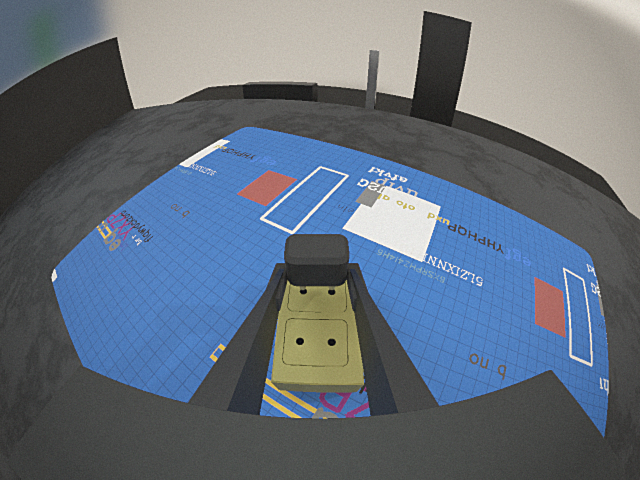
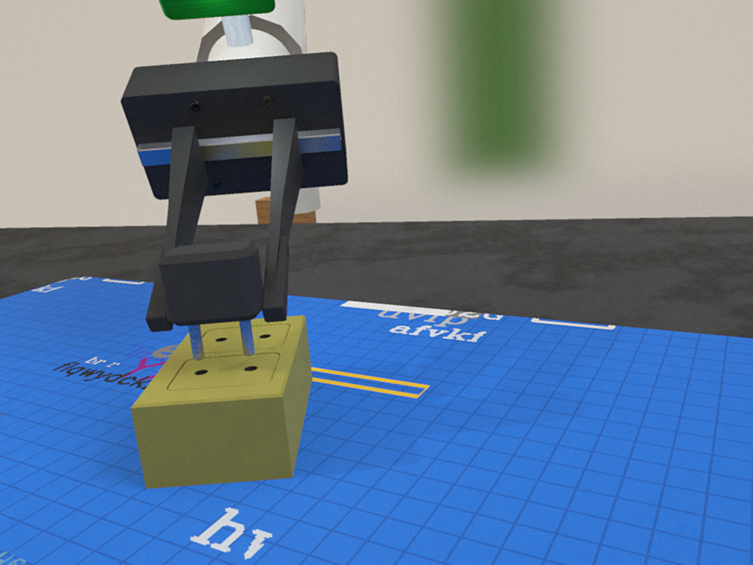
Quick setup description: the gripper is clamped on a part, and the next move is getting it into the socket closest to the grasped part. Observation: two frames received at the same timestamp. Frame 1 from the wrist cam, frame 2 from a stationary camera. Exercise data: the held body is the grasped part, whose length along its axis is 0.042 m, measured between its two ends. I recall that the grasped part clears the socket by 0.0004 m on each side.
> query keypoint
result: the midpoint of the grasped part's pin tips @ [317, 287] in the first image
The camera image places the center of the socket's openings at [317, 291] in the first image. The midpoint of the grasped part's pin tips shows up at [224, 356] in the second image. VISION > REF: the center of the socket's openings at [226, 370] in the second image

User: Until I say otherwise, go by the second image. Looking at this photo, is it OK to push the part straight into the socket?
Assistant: Yes. It's lined up and straight, so guide it straight in.
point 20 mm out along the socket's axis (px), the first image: [317, 274]
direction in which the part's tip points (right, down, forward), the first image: [0.00, 0.67, 0.74]
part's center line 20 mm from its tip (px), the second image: [217, 306]
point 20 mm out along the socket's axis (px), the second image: [218, 320]
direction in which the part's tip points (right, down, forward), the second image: [0.08, 0.96, 0.26]
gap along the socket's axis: 5.6 mm
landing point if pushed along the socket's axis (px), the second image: [226, 370]
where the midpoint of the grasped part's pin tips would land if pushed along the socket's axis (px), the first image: [317, 292]
